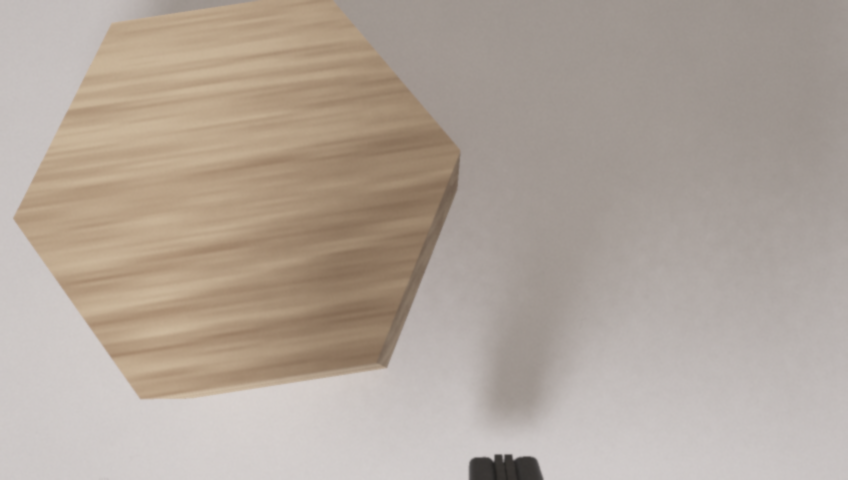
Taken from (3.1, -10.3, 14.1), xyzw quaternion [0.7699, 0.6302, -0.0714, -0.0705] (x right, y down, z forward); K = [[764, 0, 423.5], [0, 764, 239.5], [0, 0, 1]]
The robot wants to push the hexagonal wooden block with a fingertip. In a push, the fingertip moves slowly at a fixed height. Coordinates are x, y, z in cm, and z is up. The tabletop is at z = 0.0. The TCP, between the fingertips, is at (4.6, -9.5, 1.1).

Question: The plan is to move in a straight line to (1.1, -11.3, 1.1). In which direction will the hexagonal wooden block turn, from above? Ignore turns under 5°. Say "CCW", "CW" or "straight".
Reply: straight

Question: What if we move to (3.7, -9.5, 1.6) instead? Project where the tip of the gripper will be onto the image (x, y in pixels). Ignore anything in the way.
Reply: (494, 420)

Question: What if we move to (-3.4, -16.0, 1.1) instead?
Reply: (65, 100)

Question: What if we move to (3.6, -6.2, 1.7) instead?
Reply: (696, 377)
